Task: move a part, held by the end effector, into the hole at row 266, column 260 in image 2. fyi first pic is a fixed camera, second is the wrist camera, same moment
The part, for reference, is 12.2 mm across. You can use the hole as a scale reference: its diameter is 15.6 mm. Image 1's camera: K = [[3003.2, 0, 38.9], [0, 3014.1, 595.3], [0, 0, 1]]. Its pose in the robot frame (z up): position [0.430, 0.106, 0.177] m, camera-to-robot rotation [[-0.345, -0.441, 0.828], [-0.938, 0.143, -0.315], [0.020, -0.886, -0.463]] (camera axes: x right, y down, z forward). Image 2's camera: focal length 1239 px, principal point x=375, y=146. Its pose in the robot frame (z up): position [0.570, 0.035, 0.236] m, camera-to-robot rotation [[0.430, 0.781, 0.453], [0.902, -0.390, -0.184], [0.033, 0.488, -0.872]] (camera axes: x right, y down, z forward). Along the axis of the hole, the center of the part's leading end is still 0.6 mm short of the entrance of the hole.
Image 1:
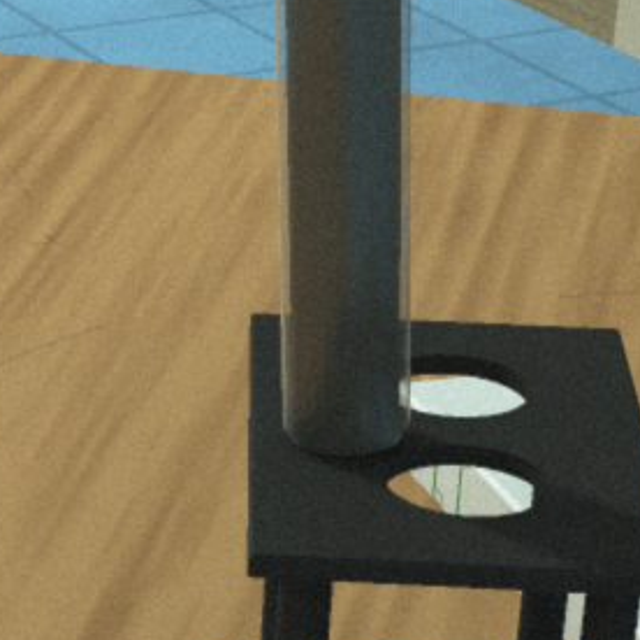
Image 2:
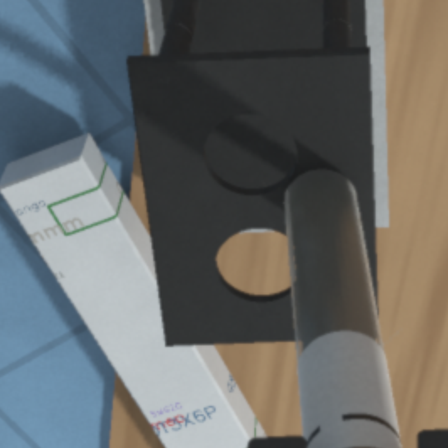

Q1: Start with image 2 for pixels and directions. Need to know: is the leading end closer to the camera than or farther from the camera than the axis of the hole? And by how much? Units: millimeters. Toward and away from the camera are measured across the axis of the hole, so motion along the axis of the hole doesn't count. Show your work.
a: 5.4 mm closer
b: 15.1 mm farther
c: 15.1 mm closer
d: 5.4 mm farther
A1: Image 2: leading end at x=320, y=197, hole at x=260, y=266
Image 1: leading end at x=346, y=431, hole at x=453, y=384
Let g be the gap along the axis, d the offset away from image 2's camera, and s the offset to the right in image 2
s ≈ 9.6 mm
In image 2 it looks -12.3 mm out along the axis: 0.57 g + 0.82 d - 0.03 s = -12.3
In image 1 it looks -5.3 mm out along the axis: 0.92 g + 0.39 d = -5.3
Solving: g = 0.6 mm, d = -15.1 mm
=> c
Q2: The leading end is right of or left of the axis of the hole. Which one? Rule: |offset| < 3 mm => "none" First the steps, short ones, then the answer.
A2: Leading end at x=320, y=197, hole at x=260, y=266
Gap along the axis ≈ 0.6 mm
Pushed straight in, it lands at x=320, y=195
Its miss has a component of 56.0 px right
Scale that way ≈ 5.82 px/mm
Offset = 56.0 / 5.82 = 9.6 mm
=> right
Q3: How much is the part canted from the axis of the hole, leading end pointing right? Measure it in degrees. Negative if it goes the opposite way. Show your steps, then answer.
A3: Leading end at x=320, y=197
50 mm back along its center line: x=345, y=391
If it were straight, that would be at x=317, y=393
The difference has a component of 27.5 px right
At about 7.46 px/mm, that's 27.5 / 7.46 = 3.7 mm
Its tail end leans asin(3.7 / 50) = 4° that way, so its leading end points left
=> -4
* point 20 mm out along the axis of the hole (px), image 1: x=470, y=195
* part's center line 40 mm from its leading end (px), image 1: x=343, y=27
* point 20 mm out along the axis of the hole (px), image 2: x=254, y=337
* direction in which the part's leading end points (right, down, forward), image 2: [-0.11, -0.48, 0.87]
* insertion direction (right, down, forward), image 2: [-0.03, -0.49, 0.87]
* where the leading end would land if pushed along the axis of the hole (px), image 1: x=346, y=437
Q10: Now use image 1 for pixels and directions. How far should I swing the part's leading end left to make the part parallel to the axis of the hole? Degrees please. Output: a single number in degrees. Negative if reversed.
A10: +4
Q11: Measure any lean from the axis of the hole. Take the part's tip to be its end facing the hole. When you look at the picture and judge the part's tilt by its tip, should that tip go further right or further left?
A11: The tip should go further left.
